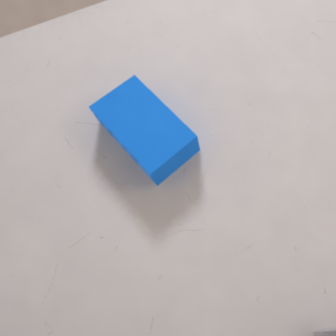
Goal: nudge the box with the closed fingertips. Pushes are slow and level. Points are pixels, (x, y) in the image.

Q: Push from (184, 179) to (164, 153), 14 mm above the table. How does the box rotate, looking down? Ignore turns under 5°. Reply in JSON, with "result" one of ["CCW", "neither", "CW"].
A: {"result": "neither"}
